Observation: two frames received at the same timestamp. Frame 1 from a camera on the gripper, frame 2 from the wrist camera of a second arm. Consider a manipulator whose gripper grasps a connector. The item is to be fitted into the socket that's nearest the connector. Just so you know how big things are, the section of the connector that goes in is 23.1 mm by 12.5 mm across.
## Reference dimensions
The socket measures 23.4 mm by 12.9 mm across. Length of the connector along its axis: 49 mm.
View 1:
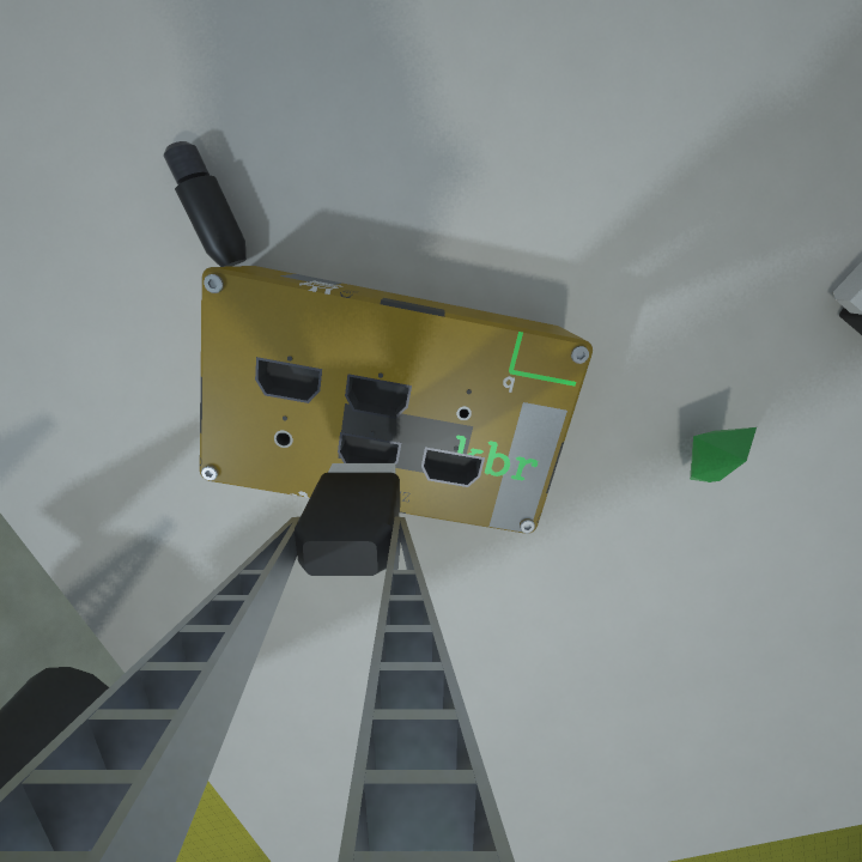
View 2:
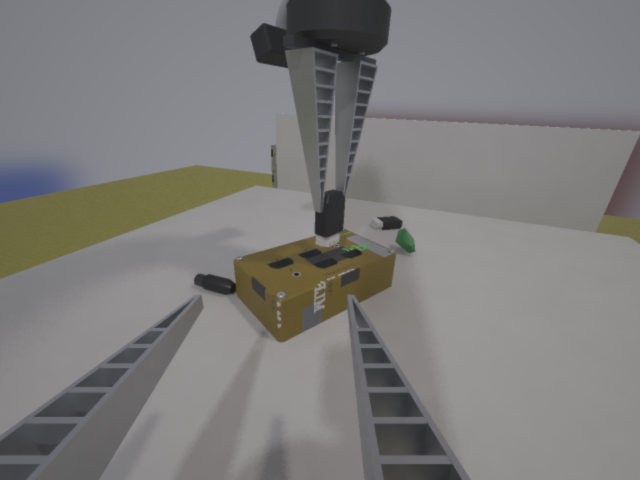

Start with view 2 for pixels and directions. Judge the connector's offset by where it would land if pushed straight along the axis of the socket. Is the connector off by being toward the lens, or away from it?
Away from the lens, 1.1 mm.
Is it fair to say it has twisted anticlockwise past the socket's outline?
Yes
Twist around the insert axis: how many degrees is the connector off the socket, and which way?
11°, counterclockwise
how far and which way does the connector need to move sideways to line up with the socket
1.1 mm left
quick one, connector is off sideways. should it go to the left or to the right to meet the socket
to the left
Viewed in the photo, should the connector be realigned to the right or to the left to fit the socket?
Left
